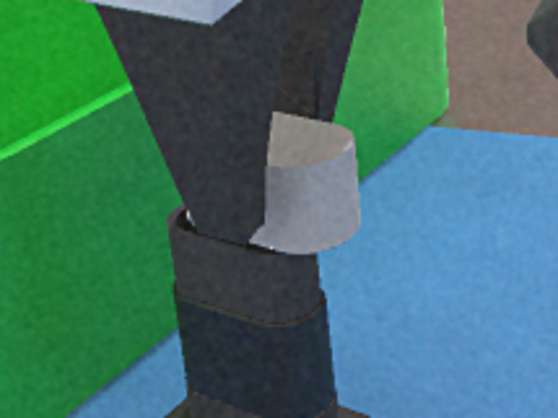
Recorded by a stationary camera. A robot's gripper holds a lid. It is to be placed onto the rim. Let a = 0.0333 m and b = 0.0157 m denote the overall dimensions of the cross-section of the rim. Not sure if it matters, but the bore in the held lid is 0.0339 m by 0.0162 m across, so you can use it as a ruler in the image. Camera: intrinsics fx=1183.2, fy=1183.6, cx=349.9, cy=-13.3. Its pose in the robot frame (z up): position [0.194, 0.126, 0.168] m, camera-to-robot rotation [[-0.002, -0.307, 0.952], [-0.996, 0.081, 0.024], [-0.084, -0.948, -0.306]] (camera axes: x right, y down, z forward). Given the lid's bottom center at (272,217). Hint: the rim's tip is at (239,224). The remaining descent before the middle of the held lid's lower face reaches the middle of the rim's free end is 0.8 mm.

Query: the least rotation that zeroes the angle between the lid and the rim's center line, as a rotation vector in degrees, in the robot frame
[-1, -1, 0]
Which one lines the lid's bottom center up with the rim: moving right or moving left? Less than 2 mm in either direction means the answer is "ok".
Left
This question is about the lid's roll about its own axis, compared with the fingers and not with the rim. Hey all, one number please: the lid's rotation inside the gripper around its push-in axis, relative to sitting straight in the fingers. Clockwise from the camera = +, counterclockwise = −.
14°
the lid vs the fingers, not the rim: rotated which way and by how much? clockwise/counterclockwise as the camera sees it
clockwise, 14°
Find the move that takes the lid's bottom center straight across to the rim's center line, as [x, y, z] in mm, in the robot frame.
[0.0, 6.9, 0.0]
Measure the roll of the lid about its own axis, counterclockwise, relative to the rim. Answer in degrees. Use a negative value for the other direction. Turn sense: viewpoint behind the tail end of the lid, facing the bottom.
-1
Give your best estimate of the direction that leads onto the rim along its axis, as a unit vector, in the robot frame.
[0.00, 0.00, -1.00]
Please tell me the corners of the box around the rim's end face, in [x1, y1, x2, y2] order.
[166, 196, 313, 254]
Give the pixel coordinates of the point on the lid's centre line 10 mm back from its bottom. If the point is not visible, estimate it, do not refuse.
(267,173)
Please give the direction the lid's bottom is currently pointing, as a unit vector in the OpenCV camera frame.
[0.07, 0.95, 0.29]
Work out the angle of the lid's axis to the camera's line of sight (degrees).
62 deg
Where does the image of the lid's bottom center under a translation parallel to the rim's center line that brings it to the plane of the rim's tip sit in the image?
(272,221)
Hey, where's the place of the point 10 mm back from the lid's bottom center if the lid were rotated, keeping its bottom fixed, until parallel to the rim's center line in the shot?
(267,173)
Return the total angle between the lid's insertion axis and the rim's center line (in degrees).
1 deg
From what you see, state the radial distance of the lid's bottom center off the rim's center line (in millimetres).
7 mm
